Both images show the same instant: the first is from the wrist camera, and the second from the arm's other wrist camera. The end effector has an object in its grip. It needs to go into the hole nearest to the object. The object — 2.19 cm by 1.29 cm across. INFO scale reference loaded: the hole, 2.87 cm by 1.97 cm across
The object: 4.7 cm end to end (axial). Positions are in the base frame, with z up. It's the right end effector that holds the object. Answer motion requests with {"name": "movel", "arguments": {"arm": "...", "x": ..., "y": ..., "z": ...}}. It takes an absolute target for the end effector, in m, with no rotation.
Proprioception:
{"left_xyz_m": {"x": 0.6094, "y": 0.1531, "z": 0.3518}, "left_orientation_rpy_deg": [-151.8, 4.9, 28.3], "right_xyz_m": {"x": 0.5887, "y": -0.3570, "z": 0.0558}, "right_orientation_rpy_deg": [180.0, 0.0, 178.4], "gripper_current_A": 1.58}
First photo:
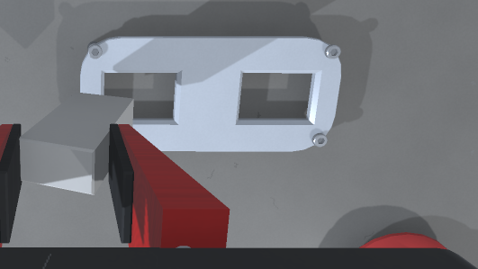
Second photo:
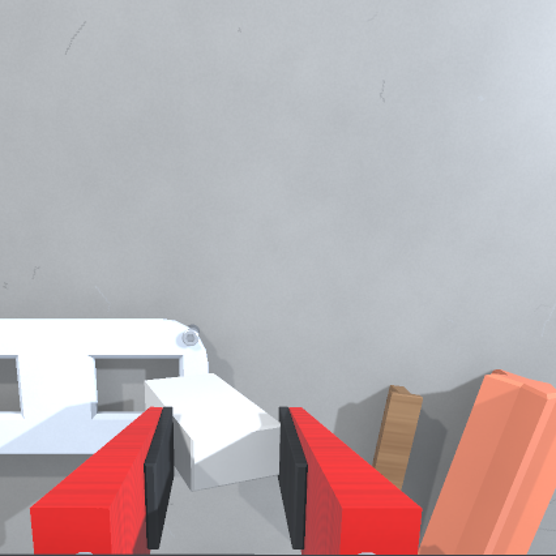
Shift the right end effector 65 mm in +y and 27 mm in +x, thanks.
{"name": "movel", "arguments": {"arm": "right", "x": 0.6157, "y": -0.2920, "z": 0.0558}}
